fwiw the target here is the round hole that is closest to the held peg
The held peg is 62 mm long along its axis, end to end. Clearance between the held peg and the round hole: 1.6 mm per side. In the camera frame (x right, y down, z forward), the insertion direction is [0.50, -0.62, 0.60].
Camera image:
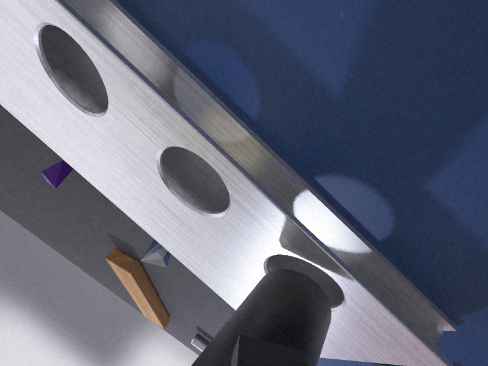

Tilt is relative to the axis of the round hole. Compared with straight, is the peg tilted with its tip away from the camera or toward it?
It's tilted with its tip away from the camera.

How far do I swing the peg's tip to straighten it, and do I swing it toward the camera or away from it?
28.1°, toward the camera

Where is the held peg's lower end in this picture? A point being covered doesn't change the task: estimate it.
(292, 303)

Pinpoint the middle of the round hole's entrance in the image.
(301, 284)

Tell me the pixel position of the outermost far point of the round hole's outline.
(294, 300)

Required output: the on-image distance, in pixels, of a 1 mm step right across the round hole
2.7

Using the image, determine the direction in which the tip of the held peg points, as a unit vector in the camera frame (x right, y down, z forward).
[0.45, -0.21, 0.87]

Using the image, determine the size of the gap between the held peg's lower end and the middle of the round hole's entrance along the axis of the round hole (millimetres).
8.9

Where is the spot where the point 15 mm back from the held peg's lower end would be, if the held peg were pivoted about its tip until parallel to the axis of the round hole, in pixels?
(275, 340)

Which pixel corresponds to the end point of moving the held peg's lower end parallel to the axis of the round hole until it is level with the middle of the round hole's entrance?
(302, 283)
